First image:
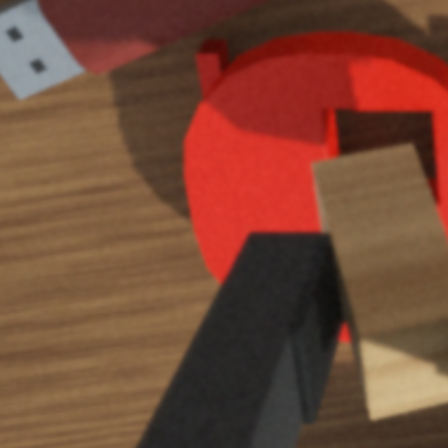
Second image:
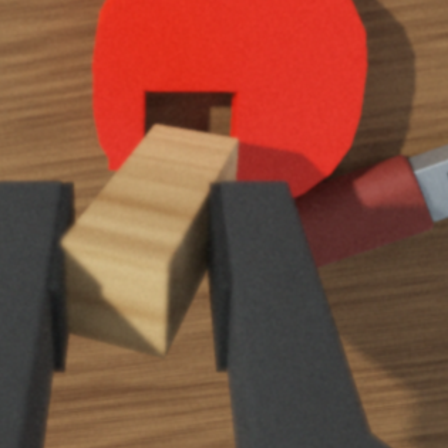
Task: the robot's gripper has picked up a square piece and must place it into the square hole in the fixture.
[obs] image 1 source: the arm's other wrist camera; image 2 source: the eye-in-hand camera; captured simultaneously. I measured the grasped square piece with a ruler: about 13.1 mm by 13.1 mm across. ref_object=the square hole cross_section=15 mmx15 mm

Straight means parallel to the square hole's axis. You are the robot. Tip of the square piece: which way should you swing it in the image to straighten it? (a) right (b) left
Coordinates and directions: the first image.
a
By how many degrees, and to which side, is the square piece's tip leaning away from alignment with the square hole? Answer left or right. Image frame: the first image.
21 degrees, left
